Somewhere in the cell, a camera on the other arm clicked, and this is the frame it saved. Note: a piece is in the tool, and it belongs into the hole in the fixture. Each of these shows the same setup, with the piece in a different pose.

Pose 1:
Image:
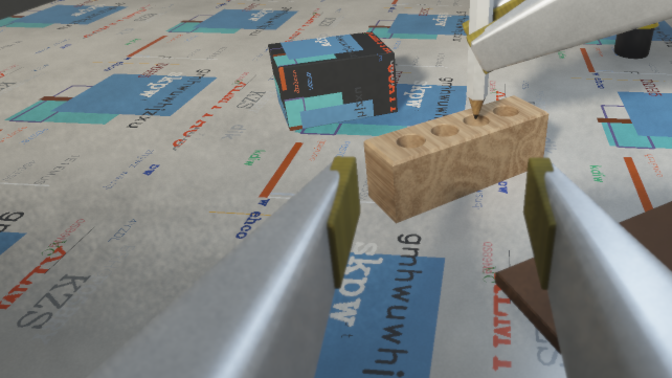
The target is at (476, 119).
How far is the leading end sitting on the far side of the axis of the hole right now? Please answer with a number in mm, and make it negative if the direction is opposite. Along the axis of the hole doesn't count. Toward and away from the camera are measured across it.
-2.1
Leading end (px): (475, 119)

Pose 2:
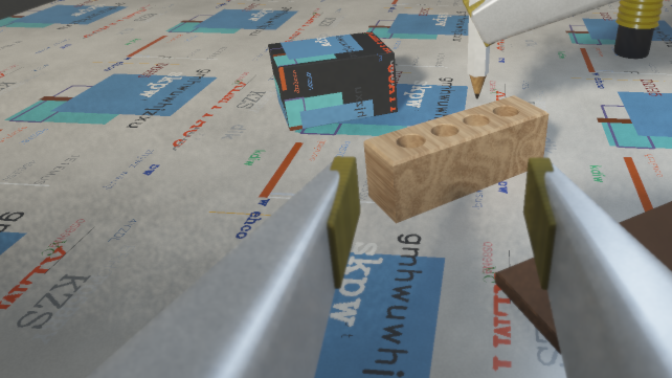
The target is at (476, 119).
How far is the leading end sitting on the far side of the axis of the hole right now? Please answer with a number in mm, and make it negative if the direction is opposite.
0.0
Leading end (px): (477, 98)

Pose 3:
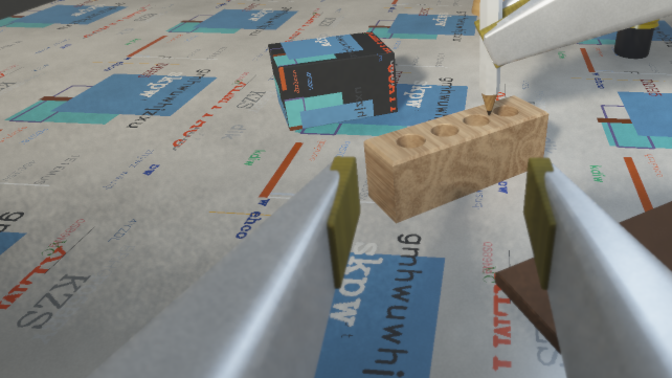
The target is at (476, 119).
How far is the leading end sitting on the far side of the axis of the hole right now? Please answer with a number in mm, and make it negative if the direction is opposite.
5.5
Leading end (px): (489, 115)

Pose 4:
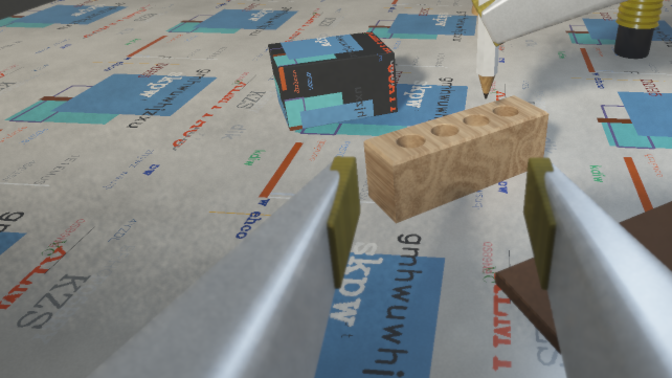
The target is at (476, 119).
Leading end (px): (485, 98)

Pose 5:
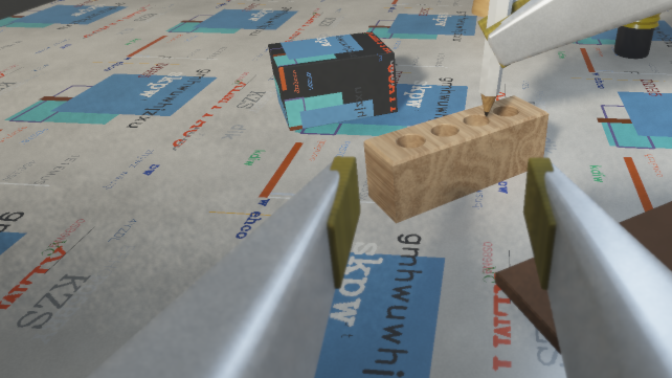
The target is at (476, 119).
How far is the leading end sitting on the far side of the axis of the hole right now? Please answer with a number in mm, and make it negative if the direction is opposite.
0.7
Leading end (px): (486, 116)
